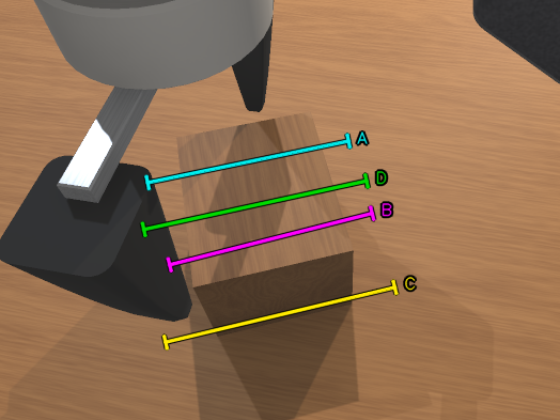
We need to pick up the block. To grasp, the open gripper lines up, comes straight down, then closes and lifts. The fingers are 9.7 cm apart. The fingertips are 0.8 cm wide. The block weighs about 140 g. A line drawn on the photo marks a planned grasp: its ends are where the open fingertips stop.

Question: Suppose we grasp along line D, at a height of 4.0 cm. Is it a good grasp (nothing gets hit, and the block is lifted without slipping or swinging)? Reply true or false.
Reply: true
